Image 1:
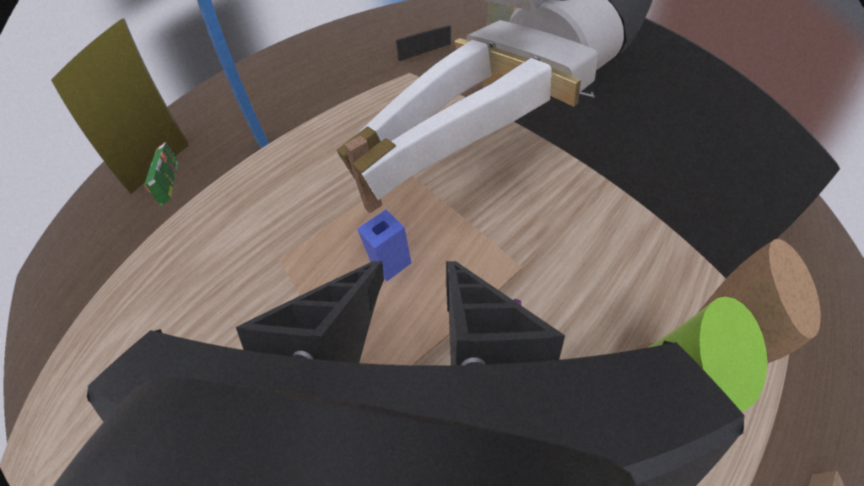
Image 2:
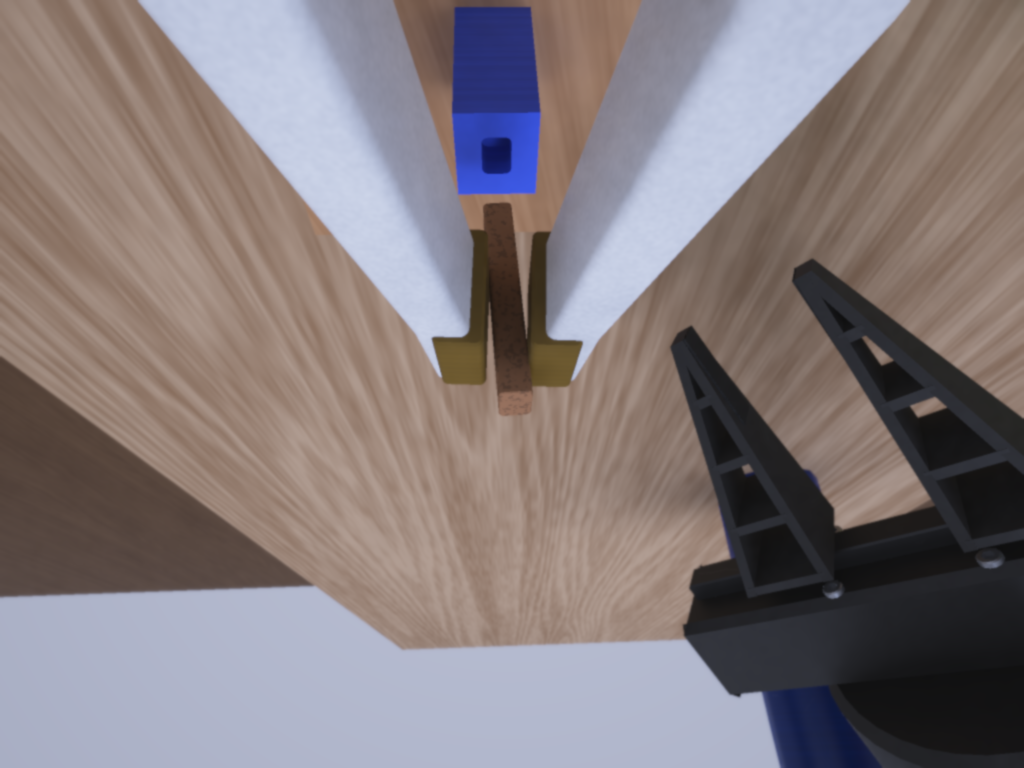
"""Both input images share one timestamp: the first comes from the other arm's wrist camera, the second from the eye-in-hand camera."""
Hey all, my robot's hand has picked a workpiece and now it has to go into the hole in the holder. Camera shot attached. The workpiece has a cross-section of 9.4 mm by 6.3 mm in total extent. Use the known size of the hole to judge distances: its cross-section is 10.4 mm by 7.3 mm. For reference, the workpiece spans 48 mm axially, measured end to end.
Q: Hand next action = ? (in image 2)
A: Tilt the workpiece's back end 3 degrees to the left, pivoting on its tip. Then push it straight in.
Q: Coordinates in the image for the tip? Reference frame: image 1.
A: (373, 206)
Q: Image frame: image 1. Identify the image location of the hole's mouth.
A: (380, 227)
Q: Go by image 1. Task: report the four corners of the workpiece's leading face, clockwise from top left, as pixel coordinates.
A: (363, 207), (377, 198), (383, 204), (369, 214)
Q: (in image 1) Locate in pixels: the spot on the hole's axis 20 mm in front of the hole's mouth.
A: (374, 207)
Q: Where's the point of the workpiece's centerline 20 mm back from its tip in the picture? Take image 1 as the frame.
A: (366, 182)
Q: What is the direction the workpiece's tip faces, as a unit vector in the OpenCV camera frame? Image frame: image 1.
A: [0.01, 0.49, 0.87]
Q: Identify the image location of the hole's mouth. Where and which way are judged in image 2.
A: (496, 156)
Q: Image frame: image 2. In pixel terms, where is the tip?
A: (497, 218)
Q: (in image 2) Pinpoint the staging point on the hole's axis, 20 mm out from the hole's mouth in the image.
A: (498, 215)
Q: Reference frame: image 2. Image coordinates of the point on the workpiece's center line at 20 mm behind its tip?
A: (504, 288)
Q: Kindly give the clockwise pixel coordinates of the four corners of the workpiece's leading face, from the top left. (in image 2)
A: (482, 202), (511, 201), (510, 232), (483, 233)
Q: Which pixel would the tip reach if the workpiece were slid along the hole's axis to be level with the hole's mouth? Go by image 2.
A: (495, 157)
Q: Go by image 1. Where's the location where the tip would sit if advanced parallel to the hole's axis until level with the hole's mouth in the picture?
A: (379, 227)
